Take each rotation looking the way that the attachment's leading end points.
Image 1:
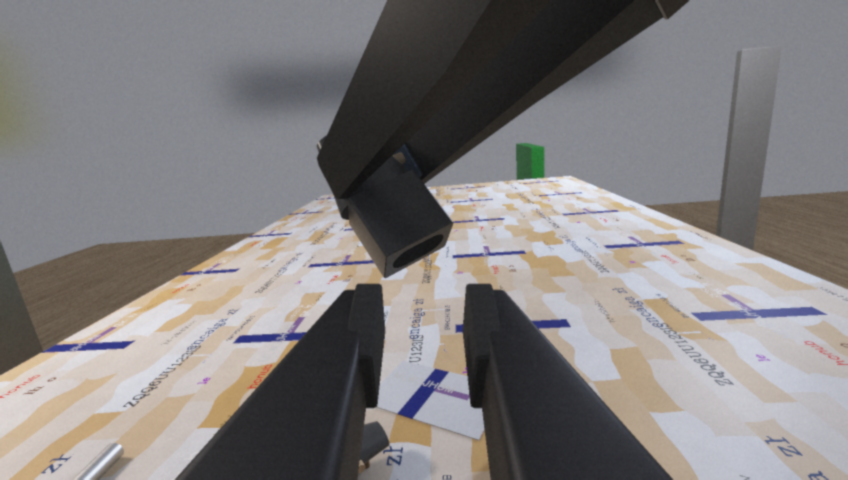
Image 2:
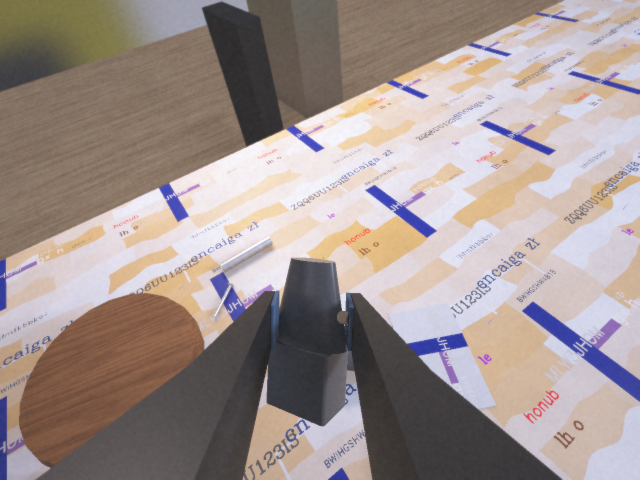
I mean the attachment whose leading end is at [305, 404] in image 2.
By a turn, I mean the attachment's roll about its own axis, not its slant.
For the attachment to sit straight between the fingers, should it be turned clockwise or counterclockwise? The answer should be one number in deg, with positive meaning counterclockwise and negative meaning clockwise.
+32
